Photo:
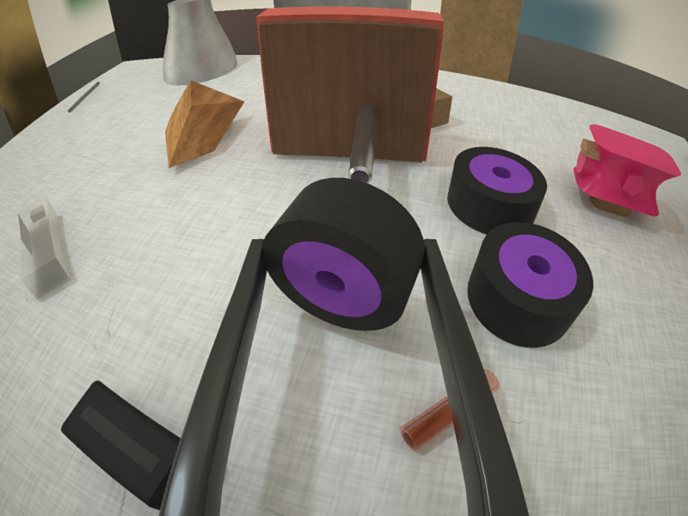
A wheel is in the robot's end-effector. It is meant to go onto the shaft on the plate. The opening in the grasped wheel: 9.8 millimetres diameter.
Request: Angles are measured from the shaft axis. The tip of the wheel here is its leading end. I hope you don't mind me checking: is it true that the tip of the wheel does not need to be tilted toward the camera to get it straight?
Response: Yes

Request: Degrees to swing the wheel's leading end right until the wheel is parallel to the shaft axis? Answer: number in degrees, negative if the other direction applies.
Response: -17.2

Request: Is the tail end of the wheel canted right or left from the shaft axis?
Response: left
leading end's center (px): (356, 235)
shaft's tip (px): (359, 177)
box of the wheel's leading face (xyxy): [293, 176, 425, 284]
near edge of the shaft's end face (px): (360, 170)
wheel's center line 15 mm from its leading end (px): (338, 267)
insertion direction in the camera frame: [0.10, -0.73, 0.68]
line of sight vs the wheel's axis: 48.4 deg
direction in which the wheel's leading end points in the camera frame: [0.39, -0.69, 0.61]
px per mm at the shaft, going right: 2.5
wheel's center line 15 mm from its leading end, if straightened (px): (352, 269)
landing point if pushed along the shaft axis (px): (362, 180)
